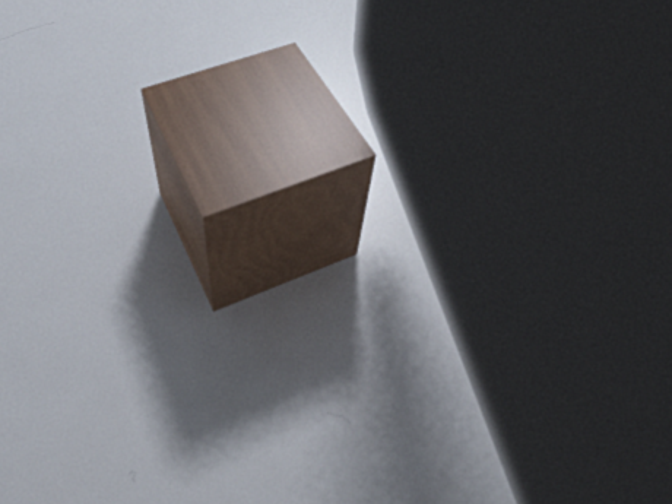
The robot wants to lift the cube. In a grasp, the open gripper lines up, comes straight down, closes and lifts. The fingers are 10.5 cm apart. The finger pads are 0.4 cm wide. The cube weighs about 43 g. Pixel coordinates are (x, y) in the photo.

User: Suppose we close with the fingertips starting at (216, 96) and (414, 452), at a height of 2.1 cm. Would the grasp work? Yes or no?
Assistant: Yes
